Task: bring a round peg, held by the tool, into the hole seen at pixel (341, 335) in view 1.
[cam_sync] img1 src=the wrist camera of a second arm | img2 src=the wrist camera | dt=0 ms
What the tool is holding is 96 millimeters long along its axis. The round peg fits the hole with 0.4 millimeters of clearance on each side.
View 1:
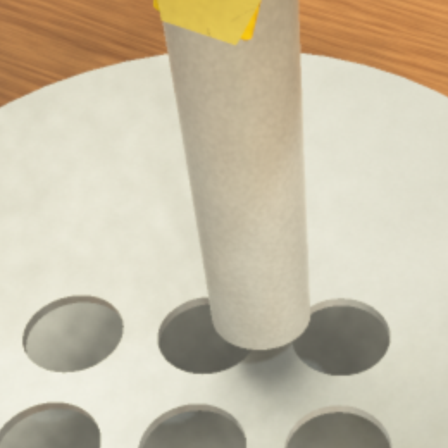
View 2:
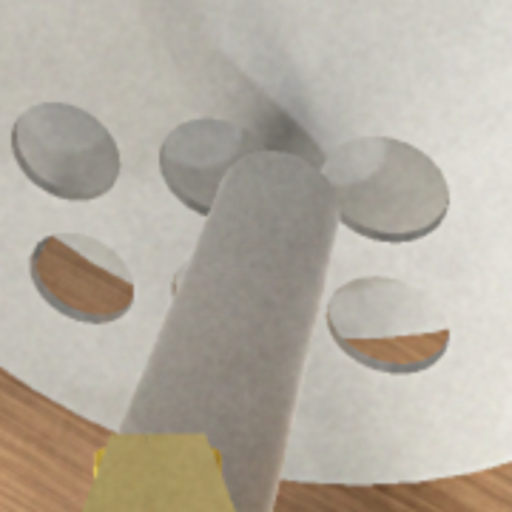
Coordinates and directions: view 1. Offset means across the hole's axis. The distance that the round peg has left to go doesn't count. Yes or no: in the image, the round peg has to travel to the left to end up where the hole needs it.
No
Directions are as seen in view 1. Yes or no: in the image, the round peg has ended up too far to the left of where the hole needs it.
Yes
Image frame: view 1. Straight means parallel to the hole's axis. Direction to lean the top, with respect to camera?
Toward the camera.
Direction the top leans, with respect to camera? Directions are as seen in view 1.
Away from the camera.
